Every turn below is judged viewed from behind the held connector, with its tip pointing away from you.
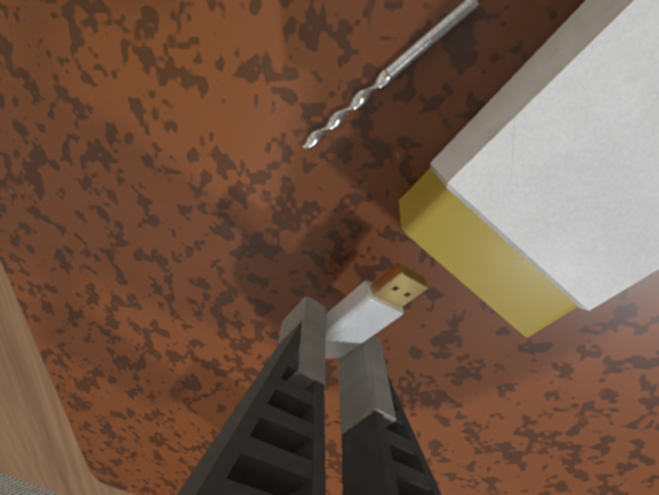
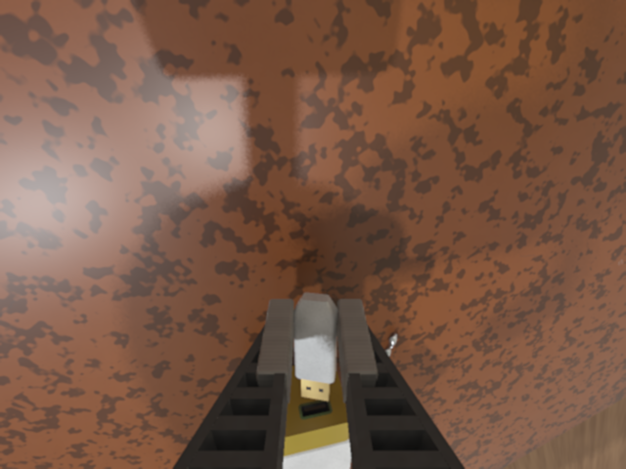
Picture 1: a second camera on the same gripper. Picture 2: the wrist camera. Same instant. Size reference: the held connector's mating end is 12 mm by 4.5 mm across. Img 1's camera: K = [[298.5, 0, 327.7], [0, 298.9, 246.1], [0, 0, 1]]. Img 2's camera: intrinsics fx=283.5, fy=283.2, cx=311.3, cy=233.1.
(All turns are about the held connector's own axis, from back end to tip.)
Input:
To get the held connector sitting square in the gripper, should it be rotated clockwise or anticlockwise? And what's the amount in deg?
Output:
Anticlockwise, 11.2°
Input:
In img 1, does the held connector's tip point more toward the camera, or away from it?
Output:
Toward
